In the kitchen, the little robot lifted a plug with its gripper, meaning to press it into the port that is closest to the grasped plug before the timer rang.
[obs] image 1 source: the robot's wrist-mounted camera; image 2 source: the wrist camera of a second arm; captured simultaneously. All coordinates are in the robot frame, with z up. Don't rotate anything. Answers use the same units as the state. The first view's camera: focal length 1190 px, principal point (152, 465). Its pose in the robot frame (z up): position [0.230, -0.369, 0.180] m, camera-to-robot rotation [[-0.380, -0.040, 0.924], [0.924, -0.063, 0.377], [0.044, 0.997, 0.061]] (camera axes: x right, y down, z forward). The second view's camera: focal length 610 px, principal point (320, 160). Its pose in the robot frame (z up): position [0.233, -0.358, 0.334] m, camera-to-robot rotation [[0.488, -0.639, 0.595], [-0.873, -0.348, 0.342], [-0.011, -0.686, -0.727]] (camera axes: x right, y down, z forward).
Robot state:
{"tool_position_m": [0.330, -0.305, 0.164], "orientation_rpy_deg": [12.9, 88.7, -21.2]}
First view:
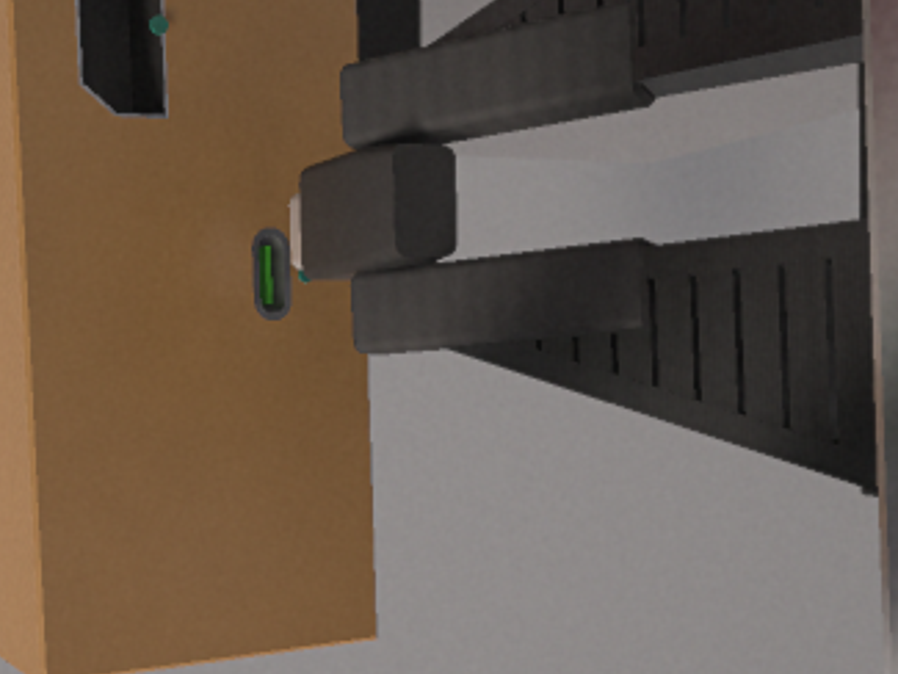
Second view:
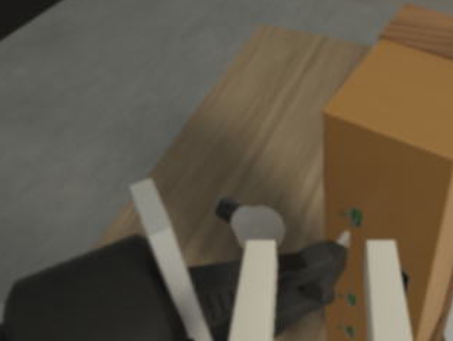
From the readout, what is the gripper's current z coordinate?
0.164 m
